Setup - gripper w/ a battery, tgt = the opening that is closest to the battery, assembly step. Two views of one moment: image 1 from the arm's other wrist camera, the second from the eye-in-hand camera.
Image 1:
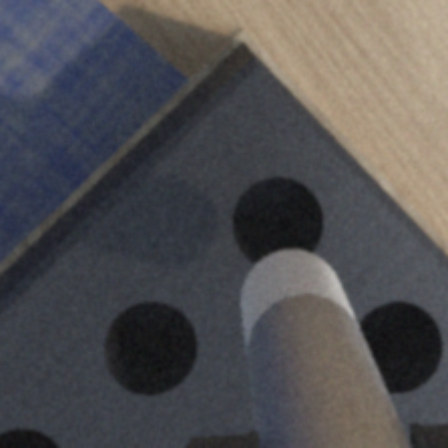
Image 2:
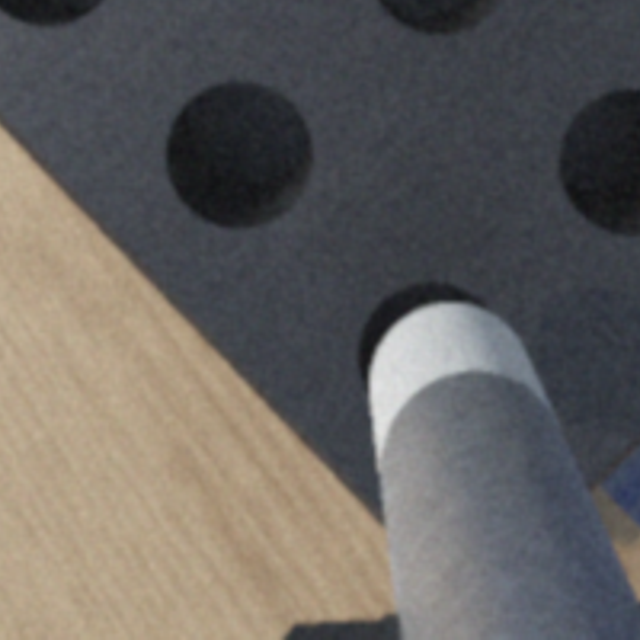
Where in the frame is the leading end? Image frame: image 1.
(291, 299)
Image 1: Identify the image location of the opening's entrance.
(277, 223)
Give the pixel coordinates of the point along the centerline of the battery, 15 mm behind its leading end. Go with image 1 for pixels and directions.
(306, 354)
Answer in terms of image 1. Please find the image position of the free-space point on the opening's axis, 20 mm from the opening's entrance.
(295, 272)
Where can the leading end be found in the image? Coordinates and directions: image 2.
(450, 382)
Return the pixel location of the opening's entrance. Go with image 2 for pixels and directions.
(431, 356)
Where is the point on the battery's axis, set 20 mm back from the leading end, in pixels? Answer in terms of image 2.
(484, 502)
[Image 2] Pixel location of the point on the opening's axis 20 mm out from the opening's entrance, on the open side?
(451, 450)
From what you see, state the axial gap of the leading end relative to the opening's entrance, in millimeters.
17.5
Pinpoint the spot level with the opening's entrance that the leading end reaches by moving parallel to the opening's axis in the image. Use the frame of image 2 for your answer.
(433, 310)
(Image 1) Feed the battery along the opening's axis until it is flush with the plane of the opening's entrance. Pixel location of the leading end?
(276, 252)
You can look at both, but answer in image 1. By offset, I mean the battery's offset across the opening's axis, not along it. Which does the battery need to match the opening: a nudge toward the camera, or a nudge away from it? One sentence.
It needs a nudge toward the camera.
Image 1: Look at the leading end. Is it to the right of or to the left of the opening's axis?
left
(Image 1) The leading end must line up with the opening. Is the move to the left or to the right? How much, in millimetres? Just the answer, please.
1.7 mm right
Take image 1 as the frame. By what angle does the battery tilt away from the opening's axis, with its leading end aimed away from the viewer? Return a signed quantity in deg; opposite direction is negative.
0.3
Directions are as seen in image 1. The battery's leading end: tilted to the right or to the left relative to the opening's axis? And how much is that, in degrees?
1.0° right
